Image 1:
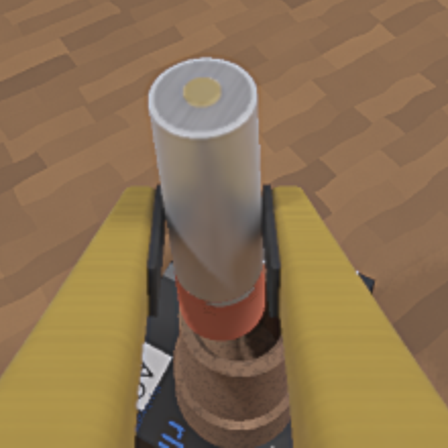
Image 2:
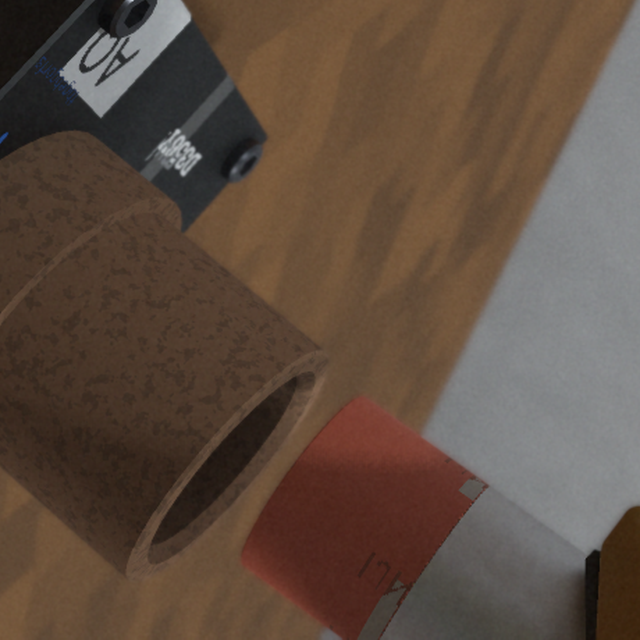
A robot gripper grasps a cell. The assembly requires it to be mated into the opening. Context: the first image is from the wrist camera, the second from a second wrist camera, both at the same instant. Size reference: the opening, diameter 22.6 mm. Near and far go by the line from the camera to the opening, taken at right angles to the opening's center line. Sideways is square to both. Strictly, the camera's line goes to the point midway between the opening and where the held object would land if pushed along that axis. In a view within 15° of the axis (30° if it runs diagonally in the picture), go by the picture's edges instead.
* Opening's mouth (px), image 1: (239, 312)
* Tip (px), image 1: (222, 299)
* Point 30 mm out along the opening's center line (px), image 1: (242, 243)
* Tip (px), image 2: (302, 477)
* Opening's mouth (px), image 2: (234, 467)
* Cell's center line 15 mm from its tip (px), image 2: (418, 562)
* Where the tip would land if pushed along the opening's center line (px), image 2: (253, 436)
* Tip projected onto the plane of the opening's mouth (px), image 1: (222, 313)

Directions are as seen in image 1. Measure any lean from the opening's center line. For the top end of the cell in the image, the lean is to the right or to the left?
left

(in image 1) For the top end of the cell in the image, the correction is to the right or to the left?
right

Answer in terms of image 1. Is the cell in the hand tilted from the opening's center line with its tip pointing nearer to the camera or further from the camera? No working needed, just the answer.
Nearer

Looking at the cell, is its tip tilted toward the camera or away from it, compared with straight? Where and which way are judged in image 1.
toward

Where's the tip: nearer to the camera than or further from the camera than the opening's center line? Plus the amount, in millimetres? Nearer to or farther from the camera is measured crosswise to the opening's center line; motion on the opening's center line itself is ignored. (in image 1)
0.6 mm nearer

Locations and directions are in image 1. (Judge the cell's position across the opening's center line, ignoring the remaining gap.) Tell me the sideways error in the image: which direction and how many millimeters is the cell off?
Left, 4.4 mm

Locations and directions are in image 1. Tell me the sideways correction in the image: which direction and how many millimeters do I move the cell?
Right, 4.4 mm

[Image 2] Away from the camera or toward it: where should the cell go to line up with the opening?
Away from it
